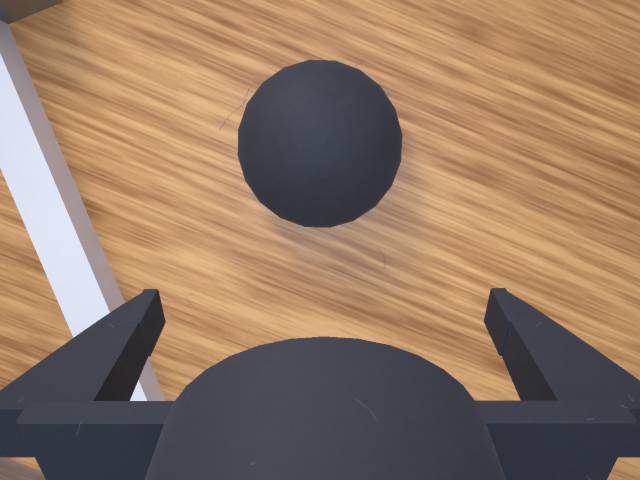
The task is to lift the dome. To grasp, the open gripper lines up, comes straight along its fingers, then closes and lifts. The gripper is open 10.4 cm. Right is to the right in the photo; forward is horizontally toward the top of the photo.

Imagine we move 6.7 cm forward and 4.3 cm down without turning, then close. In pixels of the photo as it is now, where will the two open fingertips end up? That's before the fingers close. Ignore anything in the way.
[193, 118] and [453, 116]

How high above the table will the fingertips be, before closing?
2.6 cm

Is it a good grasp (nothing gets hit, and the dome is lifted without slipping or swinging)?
No.
